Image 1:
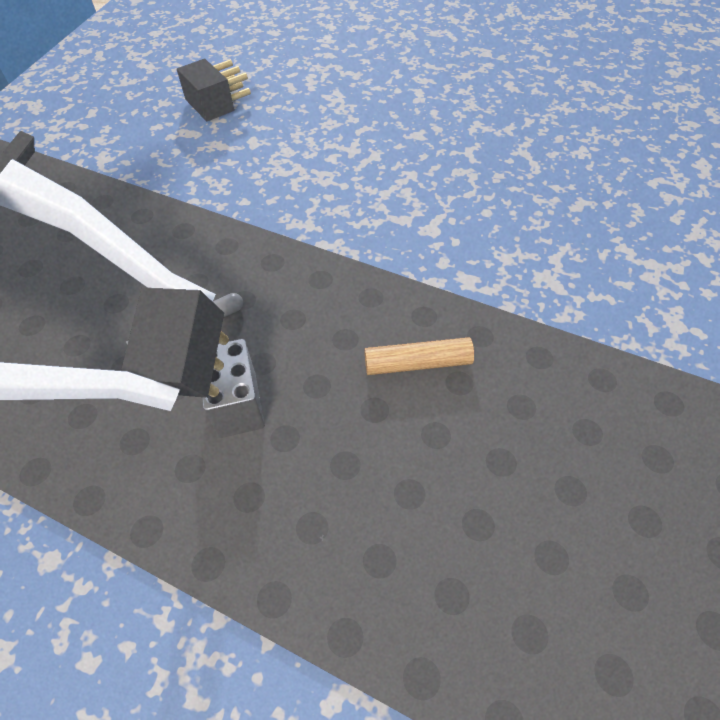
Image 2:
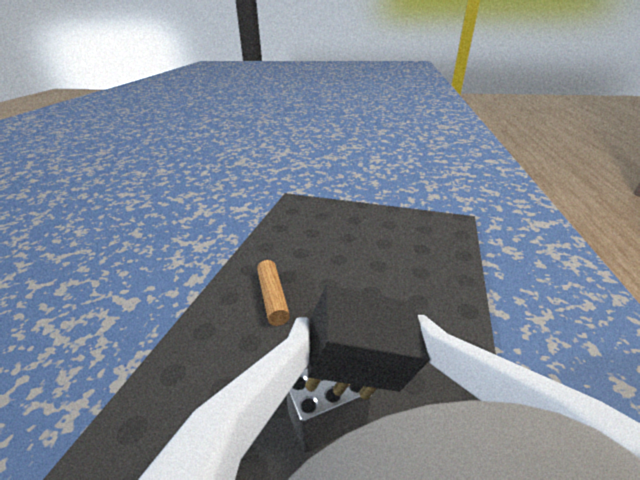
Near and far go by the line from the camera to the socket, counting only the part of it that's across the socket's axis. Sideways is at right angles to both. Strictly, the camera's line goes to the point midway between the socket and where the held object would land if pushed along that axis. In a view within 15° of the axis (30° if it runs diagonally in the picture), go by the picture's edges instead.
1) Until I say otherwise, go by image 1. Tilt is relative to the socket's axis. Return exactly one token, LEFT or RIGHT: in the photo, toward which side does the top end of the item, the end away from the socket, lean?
LEFT

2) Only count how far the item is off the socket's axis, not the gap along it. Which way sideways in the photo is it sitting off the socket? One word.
left

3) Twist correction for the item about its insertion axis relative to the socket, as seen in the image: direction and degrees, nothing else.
counterclockwise 22.6°

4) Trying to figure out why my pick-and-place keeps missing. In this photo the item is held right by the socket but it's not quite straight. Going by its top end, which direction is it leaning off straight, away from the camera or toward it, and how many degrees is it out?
Toward the camera, 11.4°

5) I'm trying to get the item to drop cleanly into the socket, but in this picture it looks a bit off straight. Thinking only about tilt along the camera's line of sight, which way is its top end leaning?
Toward the camera

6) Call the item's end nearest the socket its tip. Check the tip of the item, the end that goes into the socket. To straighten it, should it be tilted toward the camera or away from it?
Toward the camera

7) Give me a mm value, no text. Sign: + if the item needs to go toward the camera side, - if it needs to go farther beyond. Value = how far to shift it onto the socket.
-0.7

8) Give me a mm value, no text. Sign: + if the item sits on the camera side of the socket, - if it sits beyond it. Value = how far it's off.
0.7

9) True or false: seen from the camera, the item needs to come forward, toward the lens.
False
